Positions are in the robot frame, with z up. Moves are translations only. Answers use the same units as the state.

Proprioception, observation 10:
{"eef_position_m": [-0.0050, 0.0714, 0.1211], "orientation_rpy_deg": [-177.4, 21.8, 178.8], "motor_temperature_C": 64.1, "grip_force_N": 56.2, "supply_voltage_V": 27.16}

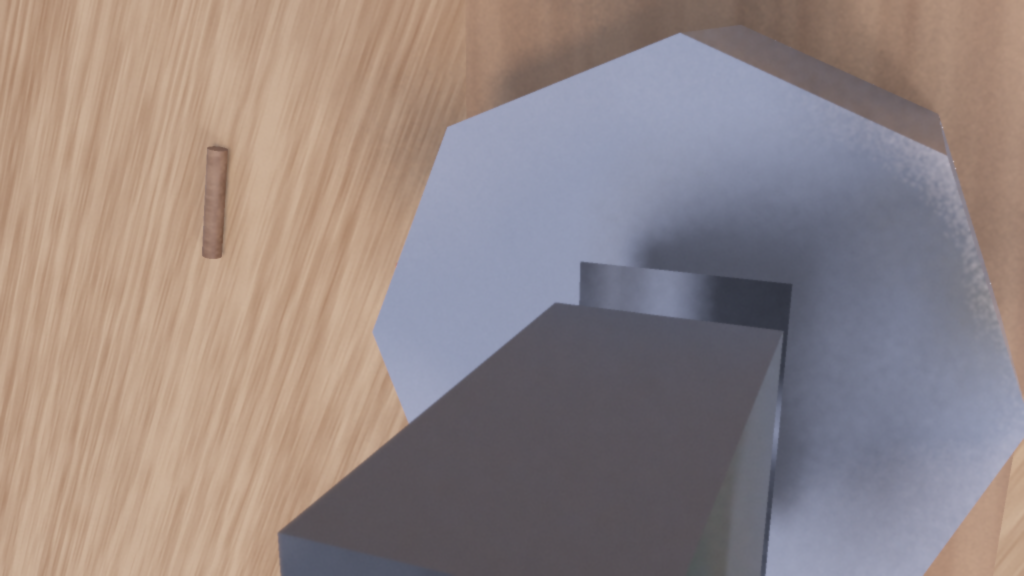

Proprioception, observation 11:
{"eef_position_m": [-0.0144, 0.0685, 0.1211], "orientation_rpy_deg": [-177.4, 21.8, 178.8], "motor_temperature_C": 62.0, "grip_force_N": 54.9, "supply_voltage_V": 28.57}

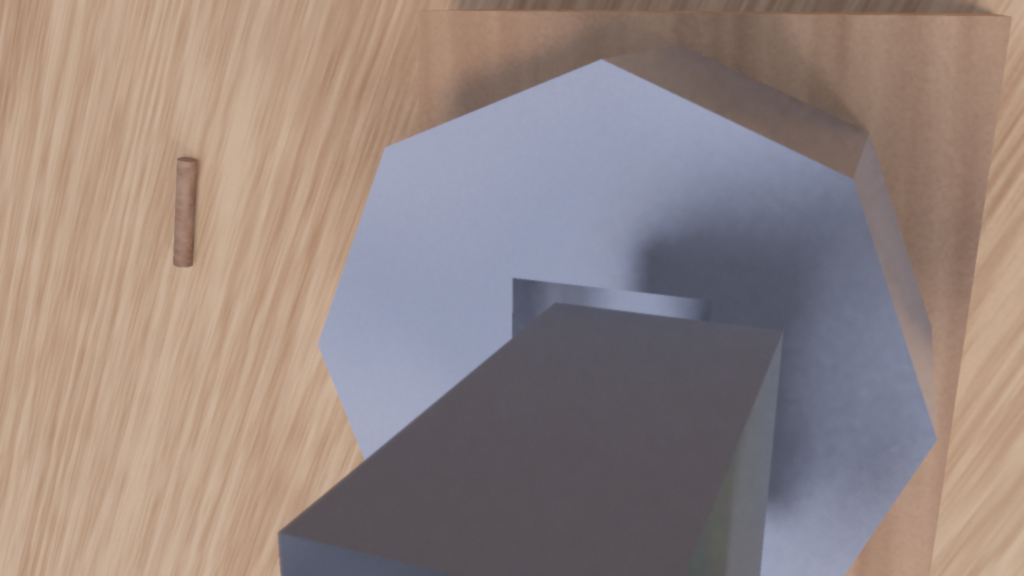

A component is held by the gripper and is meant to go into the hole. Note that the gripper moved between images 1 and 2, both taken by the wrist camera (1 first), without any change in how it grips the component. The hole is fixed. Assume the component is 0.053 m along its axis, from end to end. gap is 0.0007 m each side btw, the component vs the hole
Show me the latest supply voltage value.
28.57 V
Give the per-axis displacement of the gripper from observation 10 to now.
[-0.0094, -0.0029, 0.0000]
